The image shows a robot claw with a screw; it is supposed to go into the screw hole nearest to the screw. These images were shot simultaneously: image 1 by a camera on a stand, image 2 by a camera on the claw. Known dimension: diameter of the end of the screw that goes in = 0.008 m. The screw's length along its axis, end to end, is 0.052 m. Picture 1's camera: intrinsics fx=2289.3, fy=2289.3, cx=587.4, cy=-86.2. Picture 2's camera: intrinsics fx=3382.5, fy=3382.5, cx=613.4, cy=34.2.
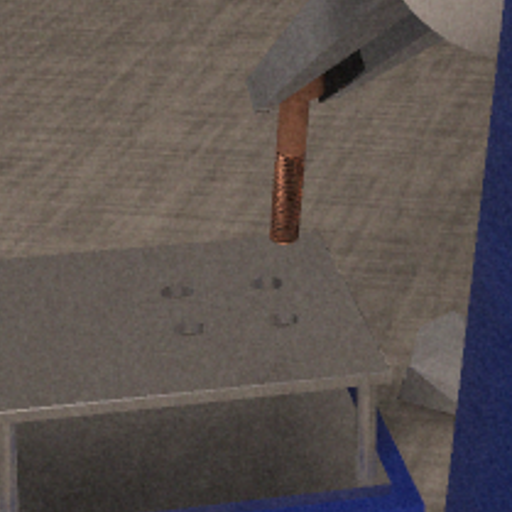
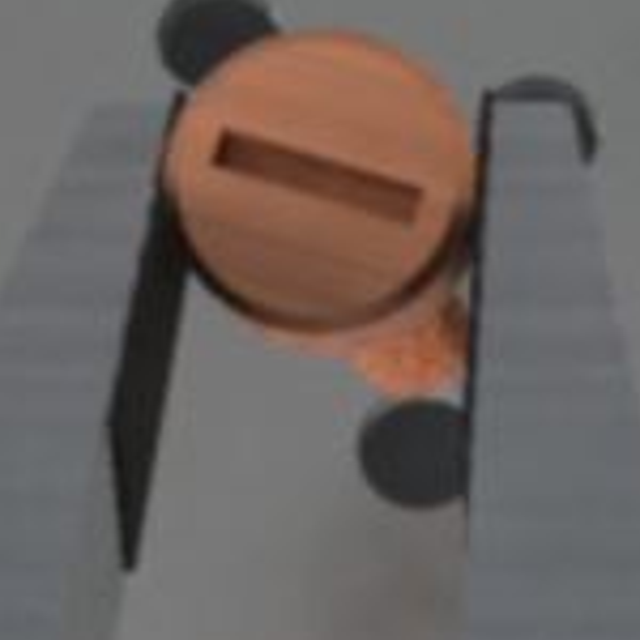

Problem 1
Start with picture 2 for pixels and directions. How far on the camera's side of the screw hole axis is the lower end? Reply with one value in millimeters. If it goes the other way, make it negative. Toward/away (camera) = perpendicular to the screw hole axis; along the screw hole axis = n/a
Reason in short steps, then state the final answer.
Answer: Picture 2: lower end at (410,335), screw hole at (421,447)
Picture 1: lower end at (284,237), screw hole at (282,319)
Let g be the gap along the axis, d the offset away from picture 2's camera, and s the offset to the right in picture 2
s ≈ 0.8 mm
In picture 2 it looks 7.0 mm out along the axis: 0.29 g + 0.96 d - 0.01 s = 7.0
In picture 1 it looks 21.4 mm out along the axis: 0.91 g + 0.31 d + 0.27 s = 21.4
Solving: g = 23.2 mm, d = 0.3 mm
Final answer: -0.3
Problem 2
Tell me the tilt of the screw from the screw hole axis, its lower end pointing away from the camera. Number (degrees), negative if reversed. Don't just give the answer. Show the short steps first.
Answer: If it were straight, the screw would be seen about 19° from end-on
It's seen about 10° from end-on
Its rear end leans 19 - 10 = 9° toward the camera, so its lower end points away from the camera
Final answer: 9
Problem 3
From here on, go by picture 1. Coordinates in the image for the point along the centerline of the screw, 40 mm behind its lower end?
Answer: (294,104)
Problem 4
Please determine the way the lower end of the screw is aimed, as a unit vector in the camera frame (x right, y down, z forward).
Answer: [-0.12, 0.92, 0.38]
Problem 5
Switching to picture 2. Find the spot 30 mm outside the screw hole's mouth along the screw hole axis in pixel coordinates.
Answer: (391,306)
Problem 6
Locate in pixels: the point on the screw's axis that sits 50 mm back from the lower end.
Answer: (322,185)
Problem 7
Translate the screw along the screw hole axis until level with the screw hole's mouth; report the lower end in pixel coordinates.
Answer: (431,440)
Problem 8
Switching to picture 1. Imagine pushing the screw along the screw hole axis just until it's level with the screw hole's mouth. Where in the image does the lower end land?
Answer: (284,318)
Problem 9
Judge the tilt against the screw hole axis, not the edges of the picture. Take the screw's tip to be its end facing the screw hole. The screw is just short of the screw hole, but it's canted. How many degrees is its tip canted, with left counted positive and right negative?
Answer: +4°
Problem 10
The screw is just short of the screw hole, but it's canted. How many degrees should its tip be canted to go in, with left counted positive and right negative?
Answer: -4°
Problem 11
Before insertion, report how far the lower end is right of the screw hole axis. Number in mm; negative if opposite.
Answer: 0.4
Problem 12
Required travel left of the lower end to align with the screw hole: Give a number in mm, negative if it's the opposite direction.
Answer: 0.4
